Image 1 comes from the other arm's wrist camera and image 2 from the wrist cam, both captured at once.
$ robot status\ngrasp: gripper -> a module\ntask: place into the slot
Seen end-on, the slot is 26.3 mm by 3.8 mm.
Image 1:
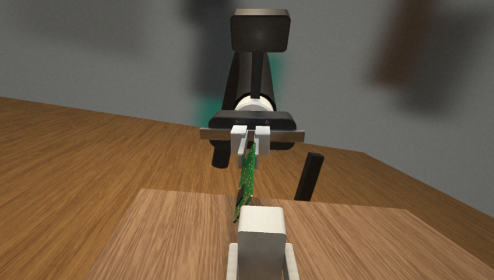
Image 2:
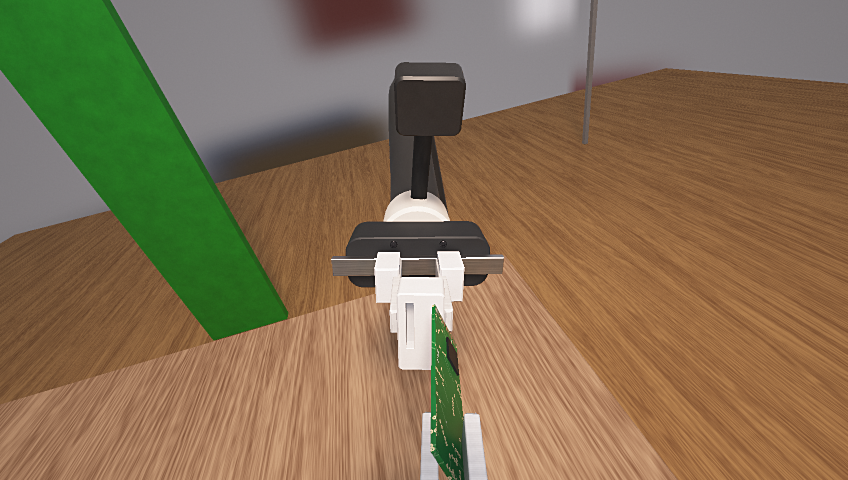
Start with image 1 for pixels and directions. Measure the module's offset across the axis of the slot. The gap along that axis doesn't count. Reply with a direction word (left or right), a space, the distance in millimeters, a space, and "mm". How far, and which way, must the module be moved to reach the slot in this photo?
right 16 mm
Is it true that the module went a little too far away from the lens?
No
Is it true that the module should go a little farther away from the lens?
Yes
